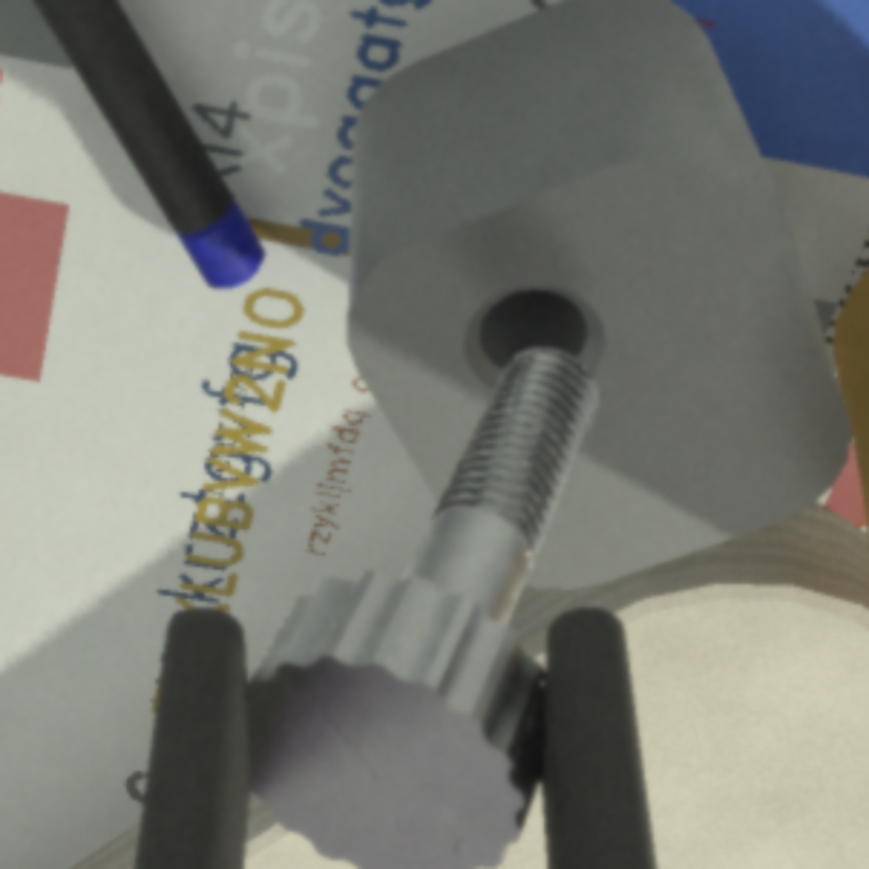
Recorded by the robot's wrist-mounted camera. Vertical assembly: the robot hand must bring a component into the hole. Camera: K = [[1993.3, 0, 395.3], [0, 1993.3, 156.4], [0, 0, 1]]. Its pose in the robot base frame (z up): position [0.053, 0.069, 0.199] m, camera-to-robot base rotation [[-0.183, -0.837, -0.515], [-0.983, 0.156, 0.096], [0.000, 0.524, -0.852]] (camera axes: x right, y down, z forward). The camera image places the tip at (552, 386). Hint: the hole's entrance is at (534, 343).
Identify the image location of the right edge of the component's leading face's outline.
(600, 391)

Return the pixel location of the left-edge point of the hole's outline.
(479, 348)

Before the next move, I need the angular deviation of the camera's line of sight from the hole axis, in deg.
37

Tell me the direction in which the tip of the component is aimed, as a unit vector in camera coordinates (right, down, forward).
[0.33, -0.49, 0.81]

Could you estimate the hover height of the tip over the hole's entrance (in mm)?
7.9

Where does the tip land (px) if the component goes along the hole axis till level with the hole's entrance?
(547, 337)

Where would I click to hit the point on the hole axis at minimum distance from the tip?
(539, 392)

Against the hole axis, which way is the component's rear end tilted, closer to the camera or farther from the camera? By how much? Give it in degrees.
3° closer

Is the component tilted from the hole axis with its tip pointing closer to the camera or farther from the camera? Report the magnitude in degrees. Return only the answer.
3° farther

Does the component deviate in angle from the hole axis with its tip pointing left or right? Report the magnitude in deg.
19° right

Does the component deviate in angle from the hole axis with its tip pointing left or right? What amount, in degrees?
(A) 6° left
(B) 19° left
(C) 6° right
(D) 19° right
D

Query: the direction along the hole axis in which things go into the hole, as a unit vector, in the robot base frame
[0.00, 0.00, -1.00]

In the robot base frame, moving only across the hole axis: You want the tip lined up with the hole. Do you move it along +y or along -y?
+y

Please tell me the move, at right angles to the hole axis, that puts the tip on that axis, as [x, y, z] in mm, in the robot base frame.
[-0.5, 1.4, 0.0]

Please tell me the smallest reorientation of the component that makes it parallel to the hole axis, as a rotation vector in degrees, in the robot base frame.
[19, -4, 0]
